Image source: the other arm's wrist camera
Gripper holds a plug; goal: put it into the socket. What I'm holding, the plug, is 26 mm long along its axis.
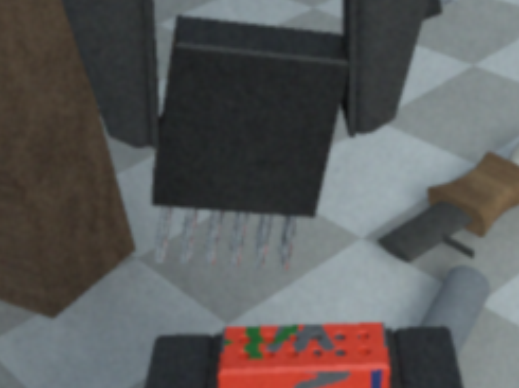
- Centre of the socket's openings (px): (304, 344)
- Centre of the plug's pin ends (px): (222, 255)
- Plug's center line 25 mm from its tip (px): (261, 44)
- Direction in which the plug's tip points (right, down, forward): [-0.21, 0.89, 0.39]
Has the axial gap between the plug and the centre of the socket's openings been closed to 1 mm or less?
No
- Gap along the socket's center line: 11.0 mm
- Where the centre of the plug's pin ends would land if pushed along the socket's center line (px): (225, 342)
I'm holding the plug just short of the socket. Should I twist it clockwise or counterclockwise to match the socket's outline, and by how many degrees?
Clockwise, 5.2 degrees.
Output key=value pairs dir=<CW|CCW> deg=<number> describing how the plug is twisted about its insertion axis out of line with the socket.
dir=CCW deg=5.2
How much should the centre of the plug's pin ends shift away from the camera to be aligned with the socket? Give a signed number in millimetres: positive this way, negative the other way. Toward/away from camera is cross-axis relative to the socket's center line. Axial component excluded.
-1.2
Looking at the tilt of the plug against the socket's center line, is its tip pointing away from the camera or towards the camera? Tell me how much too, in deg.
Away, 3.3 deg
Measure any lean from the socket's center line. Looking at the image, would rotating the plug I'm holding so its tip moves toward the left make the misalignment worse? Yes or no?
Yes
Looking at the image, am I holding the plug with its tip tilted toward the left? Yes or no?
Yes
